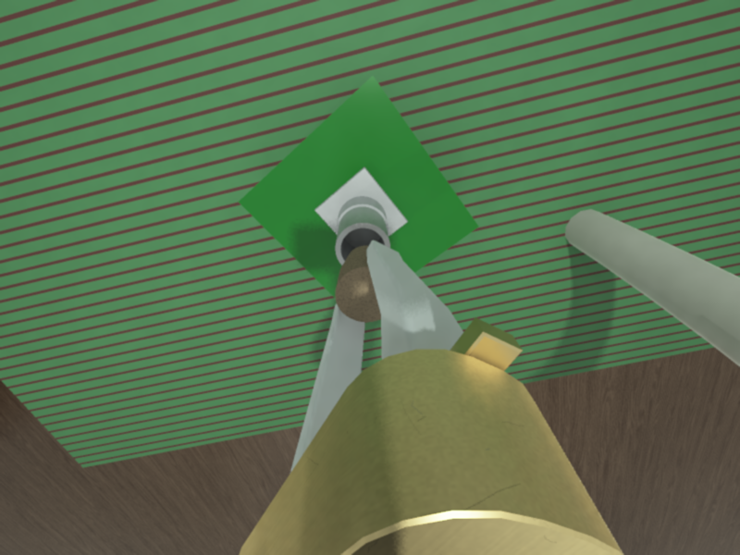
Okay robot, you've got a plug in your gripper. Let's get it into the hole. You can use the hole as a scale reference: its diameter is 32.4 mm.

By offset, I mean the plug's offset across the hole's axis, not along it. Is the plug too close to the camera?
Yes.
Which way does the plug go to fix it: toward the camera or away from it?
Away from the camera, 2.8 mm.
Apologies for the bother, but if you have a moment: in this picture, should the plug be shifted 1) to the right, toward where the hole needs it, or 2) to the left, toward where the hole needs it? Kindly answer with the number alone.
2
